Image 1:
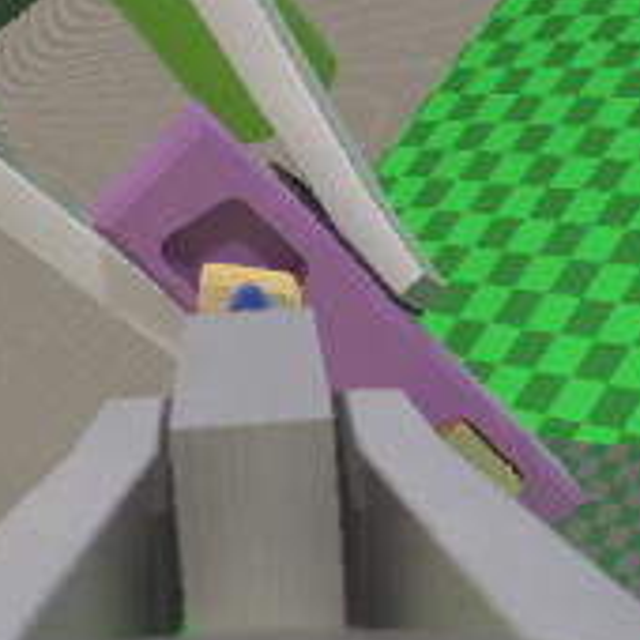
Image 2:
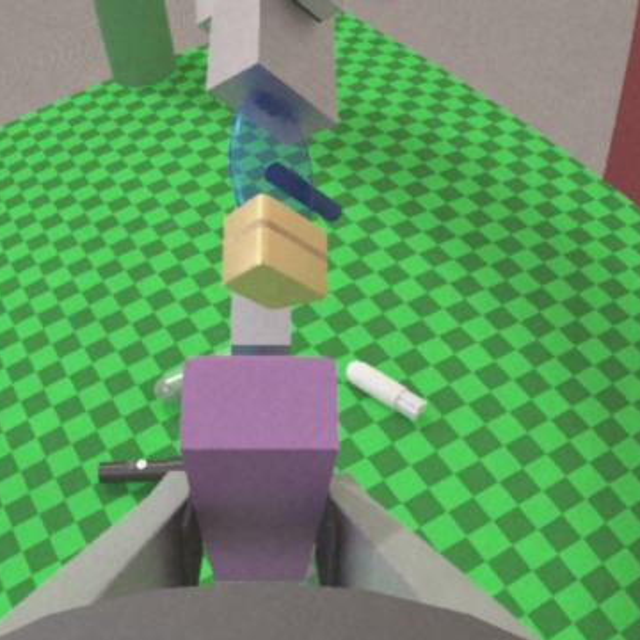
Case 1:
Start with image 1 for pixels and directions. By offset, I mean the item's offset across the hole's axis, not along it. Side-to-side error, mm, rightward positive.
-1.3 mm
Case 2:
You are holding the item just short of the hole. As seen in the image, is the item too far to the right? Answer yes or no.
No
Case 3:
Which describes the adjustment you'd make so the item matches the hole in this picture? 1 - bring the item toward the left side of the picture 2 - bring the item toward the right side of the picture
2
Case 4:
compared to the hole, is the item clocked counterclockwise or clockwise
clockwise
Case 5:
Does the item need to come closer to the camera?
Yes.
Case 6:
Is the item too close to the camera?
No.
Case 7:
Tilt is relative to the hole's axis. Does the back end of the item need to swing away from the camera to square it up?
Yes
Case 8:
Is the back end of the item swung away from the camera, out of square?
No
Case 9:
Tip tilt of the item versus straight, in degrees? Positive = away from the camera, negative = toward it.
+7°
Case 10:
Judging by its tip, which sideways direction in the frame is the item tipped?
Right
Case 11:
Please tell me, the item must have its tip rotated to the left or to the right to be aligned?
To the left.
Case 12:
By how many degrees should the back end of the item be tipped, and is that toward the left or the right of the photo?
4°, toward the right.
